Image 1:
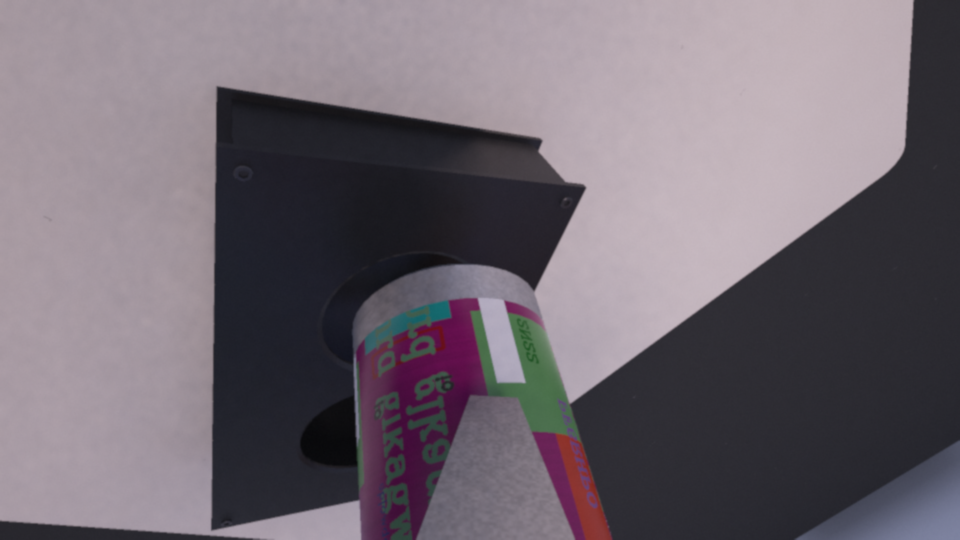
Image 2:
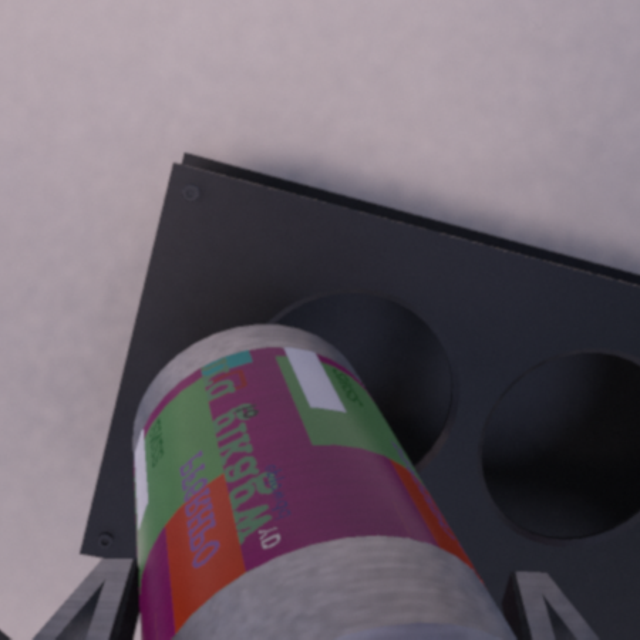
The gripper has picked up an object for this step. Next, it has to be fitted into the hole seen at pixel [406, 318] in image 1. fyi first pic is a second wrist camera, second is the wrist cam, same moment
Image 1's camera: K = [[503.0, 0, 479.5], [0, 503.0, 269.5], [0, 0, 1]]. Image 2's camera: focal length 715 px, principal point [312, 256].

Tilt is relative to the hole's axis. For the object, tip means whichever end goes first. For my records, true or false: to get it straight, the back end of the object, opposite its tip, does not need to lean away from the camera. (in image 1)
True
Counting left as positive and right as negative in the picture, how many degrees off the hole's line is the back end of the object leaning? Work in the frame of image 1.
11°
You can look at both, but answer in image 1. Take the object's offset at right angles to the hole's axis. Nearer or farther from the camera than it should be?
nearer
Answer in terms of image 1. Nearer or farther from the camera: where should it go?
farther
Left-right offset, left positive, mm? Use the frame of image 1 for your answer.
-10.9 mm
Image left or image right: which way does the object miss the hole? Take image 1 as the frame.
Image right
